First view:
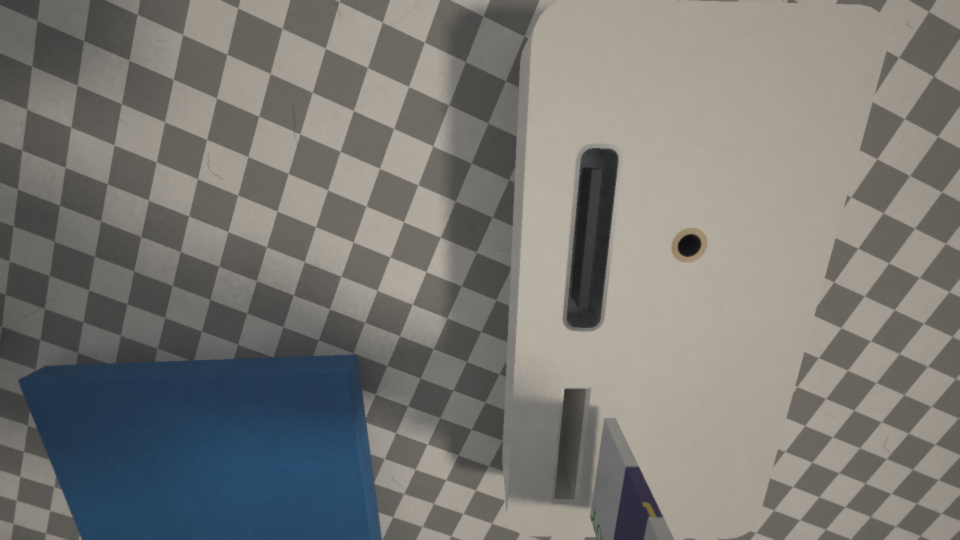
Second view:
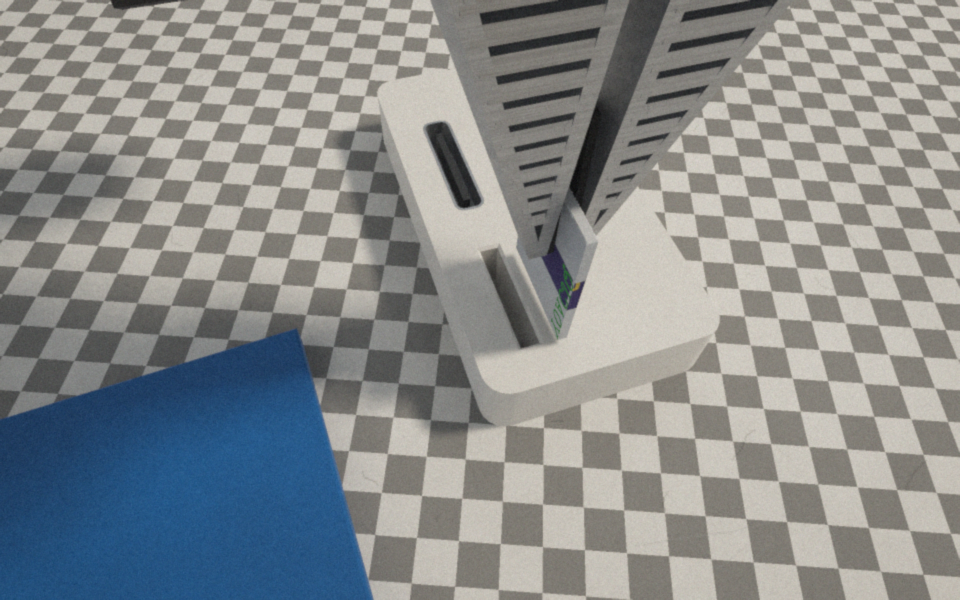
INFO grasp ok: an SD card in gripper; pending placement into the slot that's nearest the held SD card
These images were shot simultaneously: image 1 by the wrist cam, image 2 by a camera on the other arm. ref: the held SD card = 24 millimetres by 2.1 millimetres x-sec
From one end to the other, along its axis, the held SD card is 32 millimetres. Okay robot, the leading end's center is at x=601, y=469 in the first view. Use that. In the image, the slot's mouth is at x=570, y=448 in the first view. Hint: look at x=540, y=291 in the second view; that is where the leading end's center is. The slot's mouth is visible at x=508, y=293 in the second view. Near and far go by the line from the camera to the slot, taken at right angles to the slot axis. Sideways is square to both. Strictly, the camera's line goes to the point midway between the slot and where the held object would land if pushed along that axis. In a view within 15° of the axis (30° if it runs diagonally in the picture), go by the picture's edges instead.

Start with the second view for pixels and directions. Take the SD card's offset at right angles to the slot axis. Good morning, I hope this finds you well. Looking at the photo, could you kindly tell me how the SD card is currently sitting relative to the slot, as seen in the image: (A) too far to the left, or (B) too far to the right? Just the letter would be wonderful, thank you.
B

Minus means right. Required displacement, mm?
6.5 mm

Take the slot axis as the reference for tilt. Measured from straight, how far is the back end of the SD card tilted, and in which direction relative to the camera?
2°, toward the camera

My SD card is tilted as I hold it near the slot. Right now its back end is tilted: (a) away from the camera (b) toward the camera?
b

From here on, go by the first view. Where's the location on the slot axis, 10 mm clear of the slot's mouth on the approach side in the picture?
x=582, y=488

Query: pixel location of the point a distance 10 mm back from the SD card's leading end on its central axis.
x=618, y=514

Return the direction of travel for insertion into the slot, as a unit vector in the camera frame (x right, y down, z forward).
[0.00, -0.29, 0.96]

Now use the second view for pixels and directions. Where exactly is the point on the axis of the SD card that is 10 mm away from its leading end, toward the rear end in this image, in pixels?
x=546, y=263

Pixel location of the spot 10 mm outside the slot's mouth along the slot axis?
x=511, y=265

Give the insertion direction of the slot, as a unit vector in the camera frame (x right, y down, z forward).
[-0.03, 0.56, 0.83]

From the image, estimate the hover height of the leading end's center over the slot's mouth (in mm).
2.2

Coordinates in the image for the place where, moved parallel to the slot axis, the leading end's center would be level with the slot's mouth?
x=539, y=297

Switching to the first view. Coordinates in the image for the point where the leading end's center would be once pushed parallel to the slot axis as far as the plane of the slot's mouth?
x=598, y=460

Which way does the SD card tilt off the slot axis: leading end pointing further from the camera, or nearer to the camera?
nearer

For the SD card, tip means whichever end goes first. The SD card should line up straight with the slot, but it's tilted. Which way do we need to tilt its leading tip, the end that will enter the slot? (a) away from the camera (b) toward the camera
a
